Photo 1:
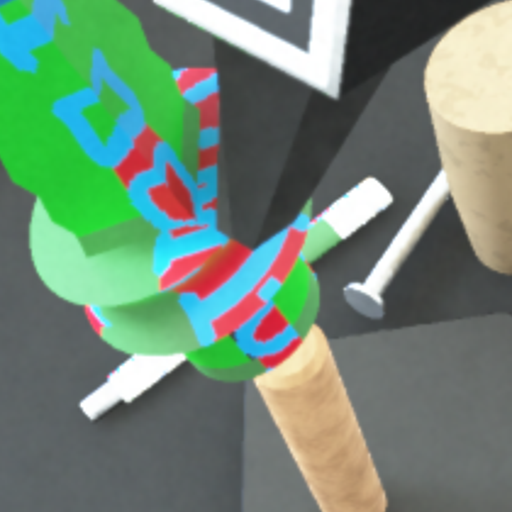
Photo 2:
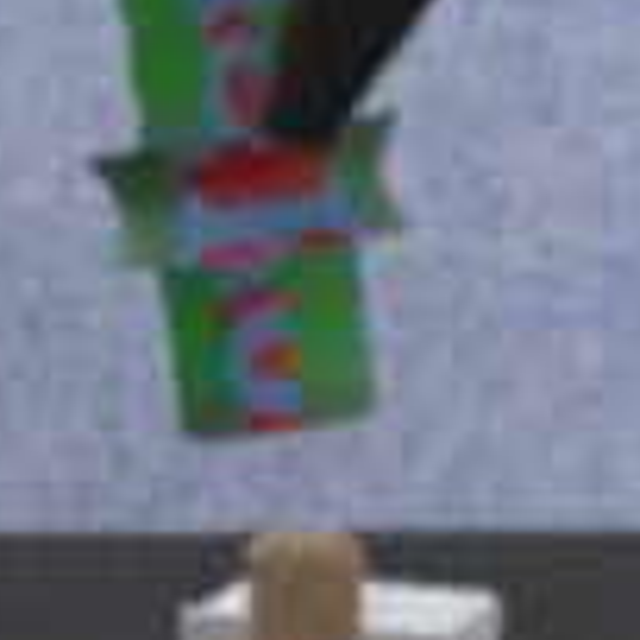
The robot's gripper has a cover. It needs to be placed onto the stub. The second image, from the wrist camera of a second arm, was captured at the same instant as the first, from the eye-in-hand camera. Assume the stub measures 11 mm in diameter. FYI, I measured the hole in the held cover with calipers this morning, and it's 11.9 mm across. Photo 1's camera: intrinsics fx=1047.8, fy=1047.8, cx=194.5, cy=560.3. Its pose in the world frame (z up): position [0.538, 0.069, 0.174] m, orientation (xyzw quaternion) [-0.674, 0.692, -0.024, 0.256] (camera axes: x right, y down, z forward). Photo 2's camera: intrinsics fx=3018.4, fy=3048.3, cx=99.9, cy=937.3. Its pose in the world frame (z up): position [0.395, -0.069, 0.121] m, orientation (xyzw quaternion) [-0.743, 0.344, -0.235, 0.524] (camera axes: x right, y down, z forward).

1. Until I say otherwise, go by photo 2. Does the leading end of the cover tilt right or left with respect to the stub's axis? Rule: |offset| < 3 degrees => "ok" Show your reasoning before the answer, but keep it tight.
Leading end at [280, 424]
30 mm back along its center line: [236, 88]
If it were straight, that would be at [283, 85]
The difference has a component of 47.7 px left
At about 11.17 px/mm, that's 47.7 / 11.17 = 4.3 mm
Its rear end leans asin(4.3 / 30) = 8° that way, so its leading end points right
Final answer: Right

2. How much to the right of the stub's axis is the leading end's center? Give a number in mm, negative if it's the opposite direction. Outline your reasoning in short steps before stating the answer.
Leading end at [280, 424], stub at [305, 536]
Gap along the axis ≈ 10.5 mm
Pushed straight on, it lands at [279, 537]
Its miss has a component of 25.4 px left
Scale that way ≈ 10.68 px/mm
Offset = 25.4 / 10.68 = 2.4 mm
Final answer: -2.4

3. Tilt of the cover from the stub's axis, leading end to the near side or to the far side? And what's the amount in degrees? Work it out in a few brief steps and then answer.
If it were straight, the cover would be seen about 80° from end-on
It's seen about 85° from end-on
Its rear end leans 85 - 80 = 5° to the far side, so its leading end points to the near side
Final answer: Near side, 5 degrees
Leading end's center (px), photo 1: [251, 316]
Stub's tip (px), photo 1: [284, 348]
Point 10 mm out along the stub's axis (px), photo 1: [264, 304]
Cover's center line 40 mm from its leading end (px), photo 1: [67, 89]
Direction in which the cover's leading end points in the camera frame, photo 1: [0.48, 0.34, 0.81]
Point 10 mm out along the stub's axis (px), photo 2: [306, 429]
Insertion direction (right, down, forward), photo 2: [0.01, 0.94, 0.34]
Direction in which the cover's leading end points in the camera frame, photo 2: [0.15, 0.96, 0.25]
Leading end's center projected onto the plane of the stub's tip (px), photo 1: [272, 362]

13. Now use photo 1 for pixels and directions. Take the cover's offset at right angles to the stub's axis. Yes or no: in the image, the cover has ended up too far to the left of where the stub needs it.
Yes

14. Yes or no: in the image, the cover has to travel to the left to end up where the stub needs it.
No
